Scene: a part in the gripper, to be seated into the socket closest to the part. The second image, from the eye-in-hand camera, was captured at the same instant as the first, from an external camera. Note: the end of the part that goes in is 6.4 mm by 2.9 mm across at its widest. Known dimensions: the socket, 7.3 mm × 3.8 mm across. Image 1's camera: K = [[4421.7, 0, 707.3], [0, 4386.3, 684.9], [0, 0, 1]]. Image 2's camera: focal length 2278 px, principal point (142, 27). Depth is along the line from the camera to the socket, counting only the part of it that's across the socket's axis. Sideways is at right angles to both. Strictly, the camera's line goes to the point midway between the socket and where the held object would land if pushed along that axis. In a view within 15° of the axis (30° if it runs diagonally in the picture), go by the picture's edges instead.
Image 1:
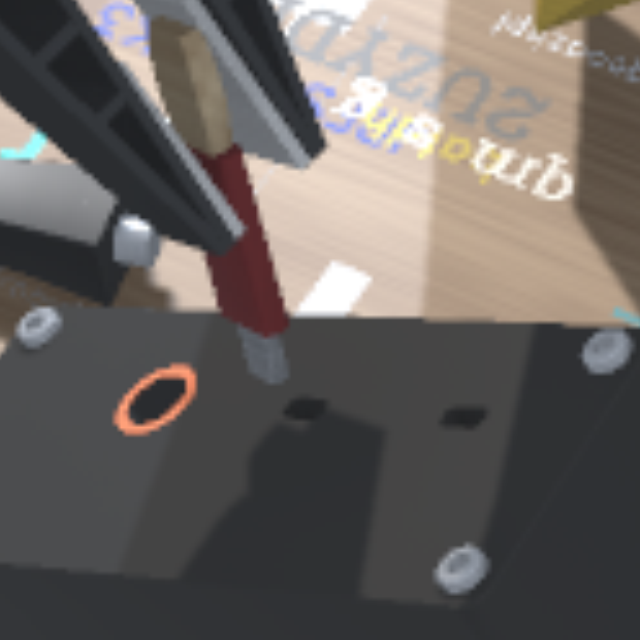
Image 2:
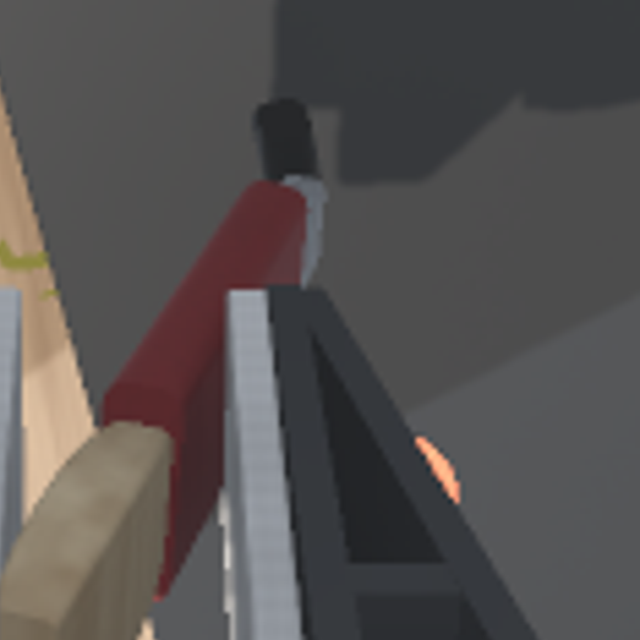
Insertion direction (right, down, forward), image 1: [0.45, 0.65, 0.62]
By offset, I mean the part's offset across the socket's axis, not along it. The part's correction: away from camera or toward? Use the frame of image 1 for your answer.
Toward the camera.
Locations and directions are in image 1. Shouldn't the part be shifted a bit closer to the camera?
Yes
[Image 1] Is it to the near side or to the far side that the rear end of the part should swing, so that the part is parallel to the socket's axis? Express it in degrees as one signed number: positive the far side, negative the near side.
-1.2
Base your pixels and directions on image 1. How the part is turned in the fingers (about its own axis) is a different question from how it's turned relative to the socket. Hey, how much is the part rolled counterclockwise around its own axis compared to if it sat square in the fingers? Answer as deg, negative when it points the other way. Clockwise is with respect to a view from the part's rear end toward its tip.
-3.3
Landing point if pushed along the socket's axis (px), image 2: (293, 172)
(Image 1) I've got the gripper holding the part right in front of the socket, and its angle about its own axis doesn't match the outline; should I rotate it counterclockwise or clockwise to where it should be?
Rotate it 15.8° counterclockwise.
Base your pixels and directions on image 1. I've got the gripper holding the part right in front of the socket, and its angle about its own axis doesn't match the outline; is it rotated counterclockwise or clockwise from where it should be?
It's rotated 15.8° clockwise from where it should be.
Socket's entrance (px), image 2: (286, 149)
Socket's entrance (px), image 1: (305, 408)
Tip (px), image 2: (300, 221)
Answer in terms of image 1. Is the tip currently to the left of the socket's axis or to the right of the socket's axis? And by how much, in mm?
1.0 mm left
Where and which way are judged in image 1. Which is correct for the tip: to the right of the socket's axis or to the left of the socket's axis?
Left
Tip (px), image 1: (270, 374)
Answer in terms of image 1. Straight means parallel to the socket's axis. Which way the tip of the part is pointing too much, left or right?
It points too much to the left.
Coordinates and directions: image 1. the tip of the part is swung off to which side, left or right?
left
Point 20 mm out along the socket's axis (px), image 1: (227, 302)
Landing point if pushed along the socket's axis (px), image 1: (295, 408)
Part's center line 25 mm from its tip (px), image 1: (224, 209)
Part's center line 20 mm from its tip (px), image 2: (215, 362)
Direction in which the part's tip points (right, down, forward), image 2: [0.30, -0.31, 0.90]
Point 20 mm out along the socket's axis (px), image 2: (308, 310)
